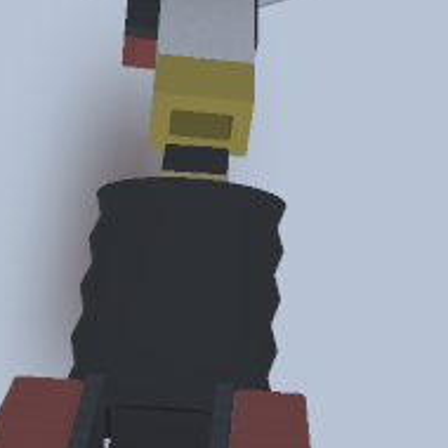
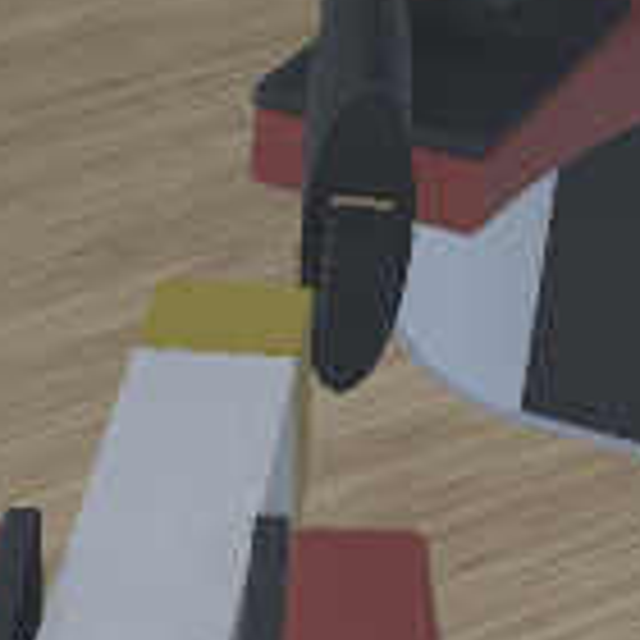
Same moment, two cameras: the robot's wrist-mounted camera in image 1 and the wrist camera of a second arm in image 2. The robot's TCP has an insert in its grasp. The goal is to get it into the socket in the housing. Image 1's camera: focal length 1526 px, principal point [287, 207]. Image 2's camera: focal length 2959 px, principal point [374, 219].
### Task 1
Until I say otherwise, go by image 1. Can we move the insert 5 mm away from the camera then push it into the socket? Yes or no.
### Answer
No. Tilt the insert's tail end 3° right and 5° toward the camera, pivoting on its tip. Twist it 5° clockwise, as seen from its tail end. Then make that move, and push it straight in.
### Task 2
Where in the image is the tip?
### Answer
[196, 156]
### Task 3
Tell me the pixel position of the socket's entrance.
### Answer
[200, 125]
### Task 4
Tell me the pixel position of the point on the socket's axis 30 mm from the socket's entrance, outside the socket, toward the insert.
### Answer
[191, 329]
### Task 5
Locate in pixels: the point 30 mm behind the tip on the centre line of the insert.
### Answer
[167, 403]
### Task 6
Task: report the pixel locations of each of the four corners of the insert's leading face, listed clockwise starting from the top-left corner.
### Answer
[165, 142], [229, 147], [228, 170], [165, 166]
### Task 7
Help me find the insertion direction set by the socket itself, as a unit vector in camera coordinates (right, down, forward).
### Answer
[-0.01, -0.66, 0.75]
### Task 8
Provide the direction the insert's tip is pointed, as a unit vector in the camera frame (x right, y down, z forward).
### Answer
[0.04, -0.72, 0.69]
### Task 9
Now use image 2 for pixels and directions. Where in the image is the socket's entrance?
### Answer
[234, 378]
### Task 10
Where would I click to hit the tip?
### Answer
[356, 289]
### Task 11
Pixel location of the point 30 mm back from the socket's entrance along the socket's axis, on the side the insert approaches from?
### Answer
[301, 127]
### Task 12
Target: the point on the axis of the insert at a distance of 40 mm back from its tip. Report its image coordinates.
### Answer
[358, 29]
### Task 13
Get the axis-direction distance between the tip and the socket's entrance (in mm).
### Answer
11 mm
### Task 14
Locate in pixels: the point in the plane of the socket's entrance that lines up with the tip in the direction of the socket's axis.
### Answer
[334, 395]
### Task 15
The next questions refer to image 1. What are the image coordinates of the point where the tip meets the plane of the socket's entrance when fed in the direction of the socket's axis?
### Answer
[200, 87]
